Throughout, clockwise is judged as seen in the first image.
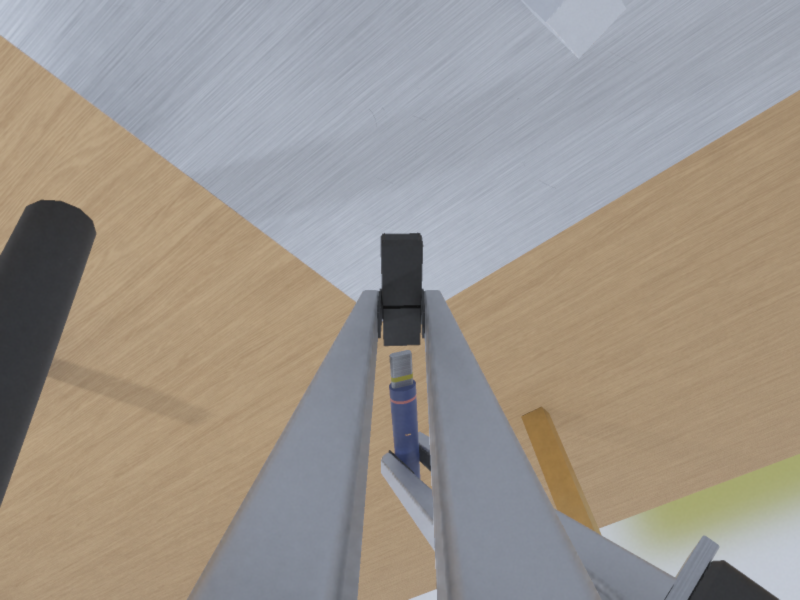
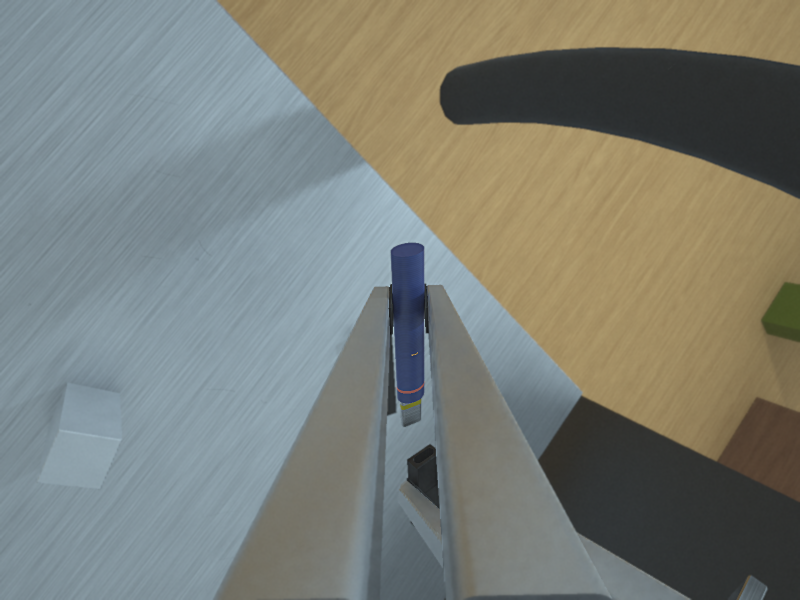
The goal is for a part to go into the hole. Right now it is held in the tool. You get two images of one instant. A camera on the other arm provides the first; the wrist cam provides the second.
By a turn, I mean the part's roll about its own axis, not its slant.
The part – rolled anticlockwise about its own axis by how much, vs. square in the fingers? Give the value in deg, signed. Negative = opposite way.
-26
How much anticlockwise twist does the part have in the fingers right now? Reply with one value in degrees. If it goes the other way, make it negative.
-26
